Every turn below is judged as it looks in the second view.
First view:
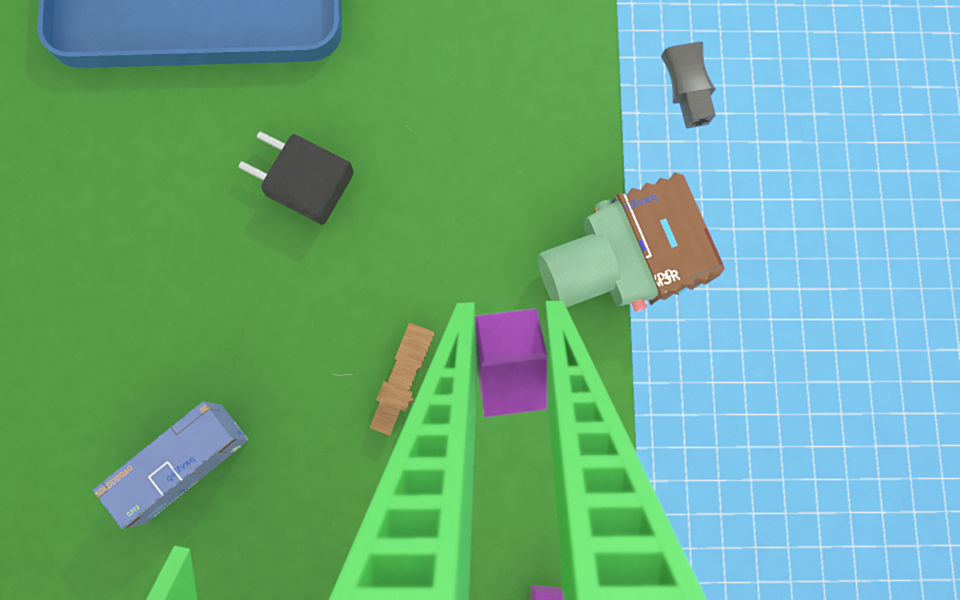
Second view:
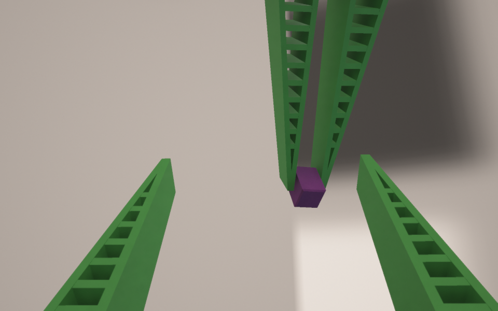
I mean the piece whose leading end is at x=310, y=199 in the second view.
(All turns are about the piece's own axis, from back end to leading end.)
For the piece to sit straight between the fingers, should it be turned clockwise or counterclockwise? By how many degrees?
8 degrees counterclockwise
